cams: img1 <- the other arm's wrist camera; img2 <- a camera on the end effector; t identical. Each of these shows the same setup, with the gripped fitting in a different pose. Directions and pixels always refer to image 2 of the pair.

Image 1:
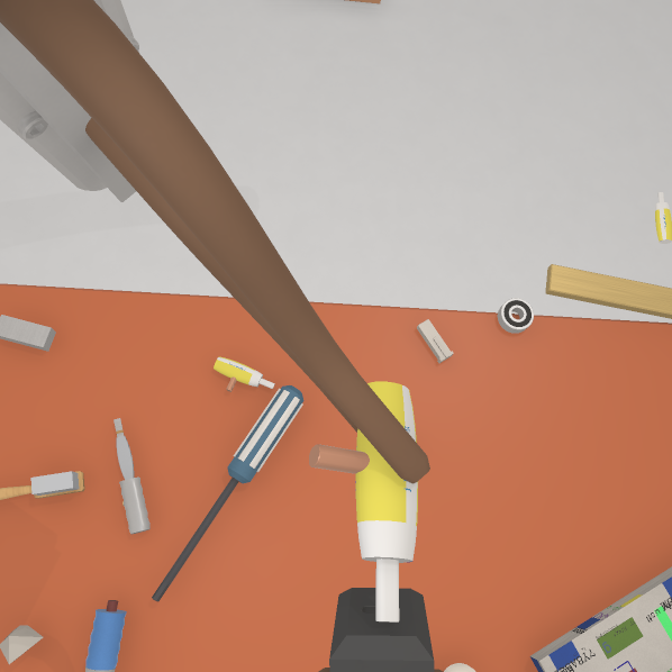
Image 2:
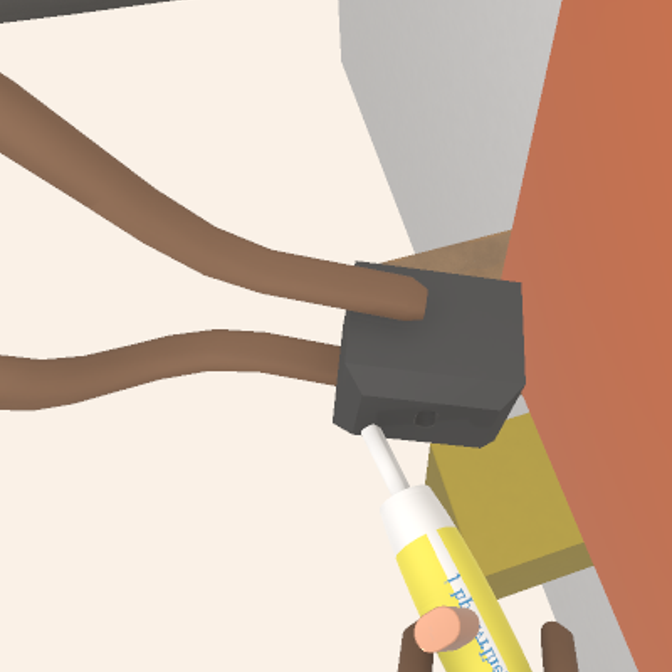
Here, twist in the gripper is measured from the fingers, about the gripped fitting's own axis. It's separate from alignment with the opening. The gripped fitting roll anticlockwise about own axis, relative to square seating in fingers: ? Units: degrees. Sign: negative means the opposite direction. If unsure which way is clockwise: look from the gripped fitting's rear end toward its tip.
+13

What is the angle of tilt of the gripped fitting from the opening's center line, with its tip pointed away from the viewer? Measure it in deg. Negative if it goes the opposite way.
-5
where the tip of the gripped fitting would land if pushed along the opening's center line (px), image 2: [371, 421]

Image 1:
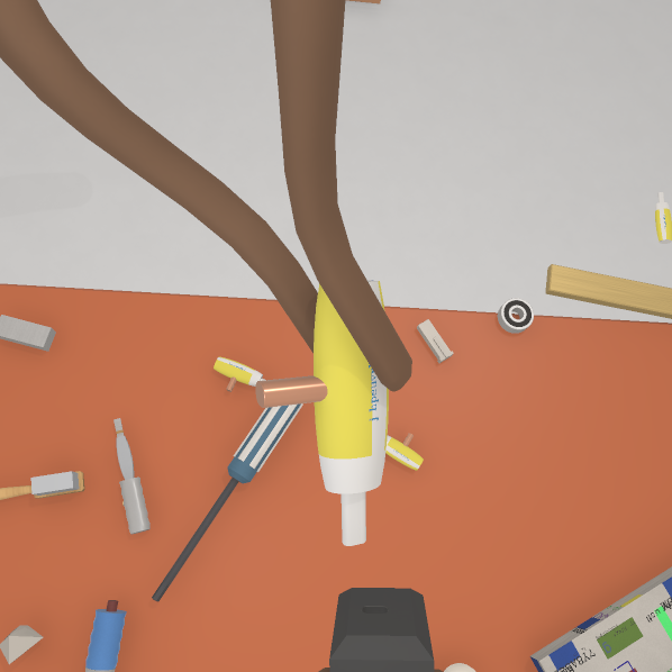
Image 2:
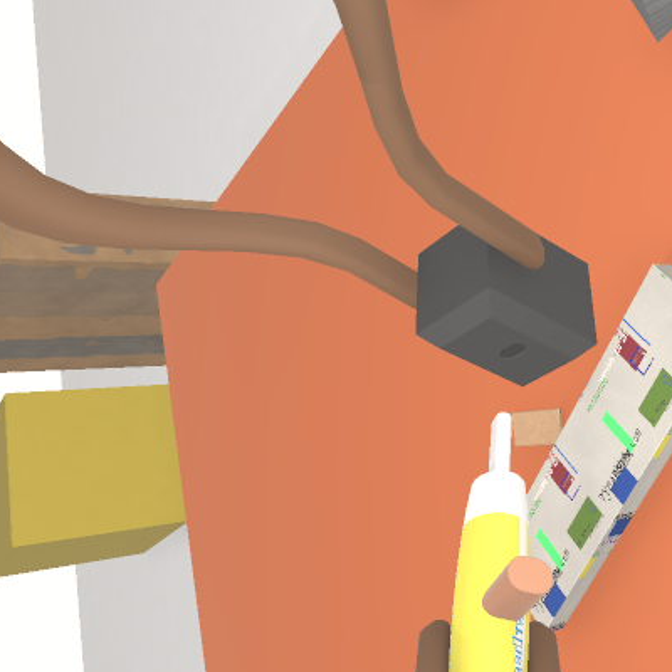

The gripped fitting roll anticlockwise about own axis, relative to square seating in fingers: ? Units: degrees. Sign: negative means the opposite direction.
-17

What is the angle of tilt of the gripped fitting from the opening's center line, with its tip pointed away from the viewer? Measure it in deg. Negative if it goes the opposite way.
+4
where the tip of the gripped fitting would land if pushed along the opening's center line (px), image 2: [498, 328]
